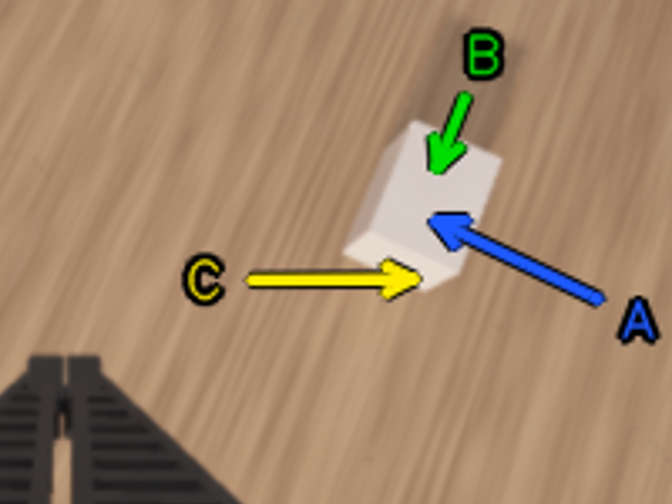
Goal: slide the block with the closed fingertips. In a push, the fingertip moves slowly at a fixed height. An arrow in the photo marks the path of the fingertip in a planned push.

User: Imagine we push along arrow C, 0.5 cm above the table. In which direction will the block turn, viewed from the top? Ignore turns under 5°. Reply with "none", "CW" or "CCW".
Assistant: CCW
